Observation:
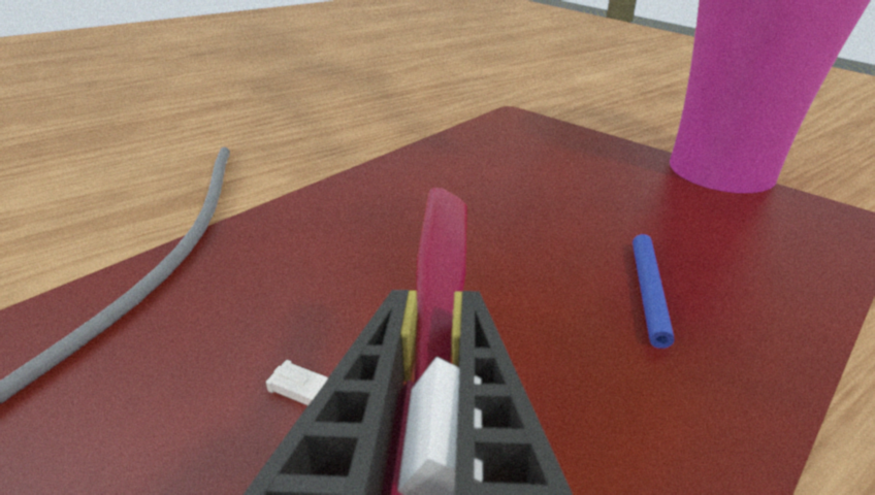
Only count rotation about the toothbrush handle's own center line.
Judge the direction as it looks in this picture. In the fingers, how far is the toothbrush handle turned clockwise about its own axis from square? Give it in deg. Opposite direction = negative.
31.1
